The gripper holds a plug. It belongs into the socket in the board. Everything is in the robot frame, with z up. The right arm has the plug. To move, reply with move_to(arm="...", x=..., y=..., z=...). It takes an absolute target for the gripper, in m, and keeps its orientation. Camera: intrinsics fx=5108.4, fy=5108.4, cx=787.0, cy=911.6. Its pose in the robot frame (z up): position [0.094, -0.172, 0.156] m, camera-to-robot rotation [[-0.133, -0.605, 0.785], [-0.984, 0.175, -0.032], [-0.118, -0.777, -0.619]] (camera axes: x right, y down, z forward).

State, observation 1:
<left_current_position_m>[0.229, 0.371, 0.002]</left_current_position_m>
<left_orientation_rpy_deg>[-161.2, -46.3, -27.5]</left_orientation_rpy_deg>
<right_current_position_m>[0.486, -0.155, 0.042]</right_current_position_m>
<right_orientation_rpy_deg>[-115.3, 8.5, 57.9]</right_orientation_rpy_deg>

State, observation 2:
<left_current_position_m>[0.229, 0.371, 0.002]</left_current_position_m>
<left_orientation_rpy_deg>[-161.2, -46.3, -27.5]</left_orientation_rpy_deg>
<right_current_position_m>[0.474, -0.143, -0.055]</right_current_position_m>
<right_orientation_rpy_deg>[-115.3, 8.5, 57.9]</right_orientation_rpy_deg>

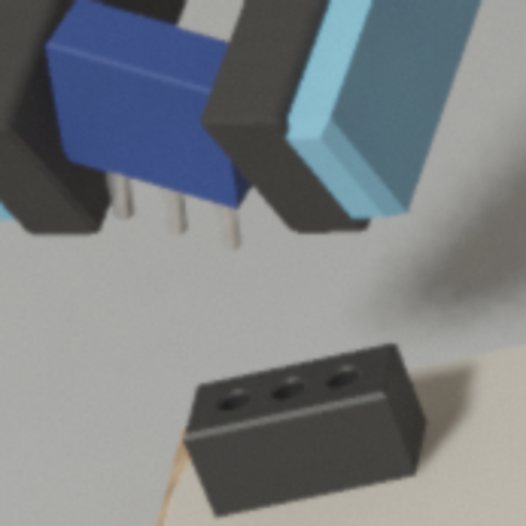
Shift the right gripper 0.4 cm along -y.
move_to(arm="right", x=0.474, y=-0.147, z=-0.055)
